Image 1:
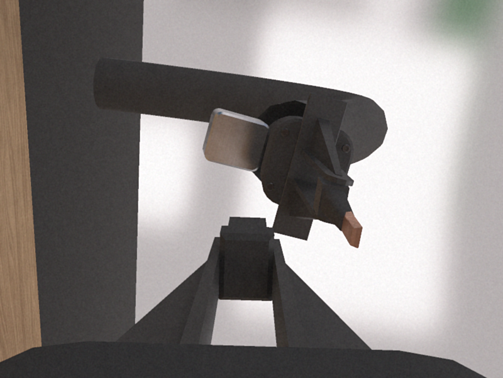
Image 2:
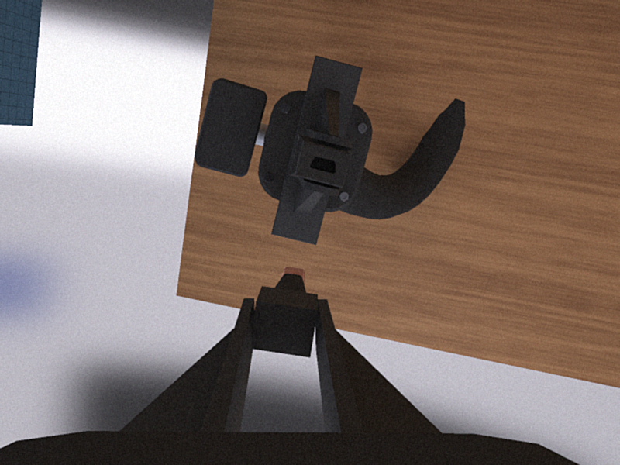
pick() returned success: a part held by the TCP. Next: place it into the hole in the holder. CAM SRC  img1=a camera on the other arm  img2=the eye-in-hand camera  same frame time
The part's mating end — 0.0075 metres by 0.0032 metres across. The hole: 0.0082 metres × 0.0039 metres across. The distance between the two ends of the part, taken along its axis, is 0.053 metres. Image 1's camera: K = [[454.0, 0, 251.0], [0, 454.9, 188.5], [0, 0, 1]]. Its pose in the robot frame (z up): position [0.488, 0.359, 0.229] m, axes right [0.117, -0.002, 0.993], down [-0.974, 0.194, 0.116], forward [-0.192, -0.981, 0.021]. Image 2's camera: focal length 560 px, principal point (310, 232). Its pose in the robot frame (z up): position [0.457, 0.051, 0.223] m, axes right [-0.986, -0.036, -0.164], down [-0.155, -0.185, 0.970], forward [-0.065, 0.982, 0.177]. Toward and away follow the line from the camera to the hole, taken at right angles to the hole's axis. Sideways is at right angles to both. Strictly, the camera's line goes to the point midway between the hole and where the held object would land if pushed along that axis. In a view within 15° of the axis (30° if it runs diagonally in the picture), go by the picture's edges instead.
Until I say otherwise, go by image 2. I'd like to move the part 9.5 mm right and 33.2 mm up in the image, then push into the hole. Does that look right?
No. Tilt the part's back end 3° right, pivoting on its tip. Turn it 6° clockwise, as seen from its back end. Then make that move, and slide it straight in.
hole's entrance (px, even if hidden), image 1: (247, 240)
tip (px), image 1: (356, 237)
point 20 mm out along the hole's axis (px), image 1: (247, 223)
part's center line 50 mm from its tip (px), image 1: (329, 196)
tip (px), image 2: (293, 272)
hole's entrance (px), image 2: (323, 164)
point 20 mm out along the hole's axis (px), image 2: (328, 169)
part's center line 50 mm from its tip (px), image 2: (284, 324)
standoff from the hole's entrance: 4.1 mm
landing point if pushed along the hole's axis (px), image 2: (293, 269)
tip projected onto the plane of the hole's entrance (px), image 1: (359, 241)

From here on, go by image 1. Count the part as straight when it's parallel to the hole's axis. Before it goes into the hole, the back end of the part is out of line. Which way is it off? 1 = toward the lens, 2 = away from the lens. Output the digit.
1

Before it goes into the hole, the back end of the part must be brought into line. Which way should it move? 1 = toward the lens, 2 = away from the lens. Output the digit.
2
